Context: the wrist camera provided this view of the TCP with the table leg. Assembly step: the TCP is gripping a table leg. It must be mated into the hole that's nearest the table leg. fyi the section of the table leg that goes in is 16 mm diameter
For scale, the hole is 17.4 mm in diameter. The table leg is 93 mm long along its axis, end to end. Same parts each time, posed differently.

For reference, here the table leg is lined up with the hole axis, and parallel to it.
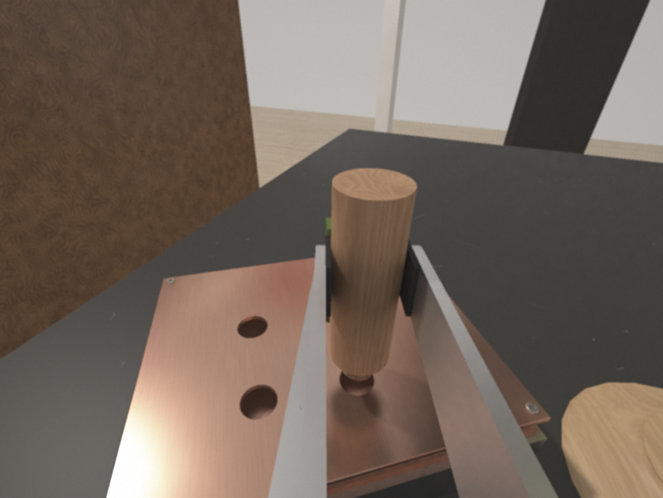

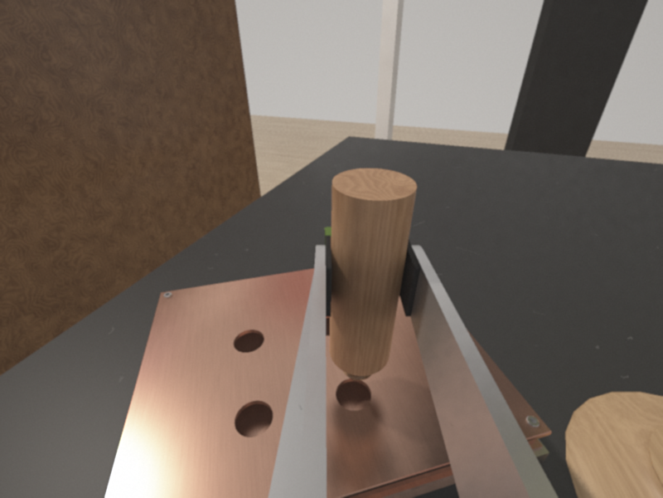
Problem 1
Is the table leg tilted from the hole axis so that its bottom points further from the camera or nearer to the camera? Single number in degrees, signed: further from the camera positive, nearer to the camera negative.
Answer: 1
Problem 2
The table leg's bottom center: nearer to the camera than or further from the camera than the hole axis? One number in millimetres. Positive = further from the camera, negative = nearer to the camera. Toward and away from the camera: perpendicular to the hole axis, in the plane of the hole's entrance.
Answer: 5.2
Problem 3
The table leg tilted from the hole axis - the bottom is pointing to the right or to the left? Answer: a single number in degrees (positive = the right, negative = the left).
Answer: -1
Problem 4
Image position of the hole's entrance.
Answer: (353, 393)
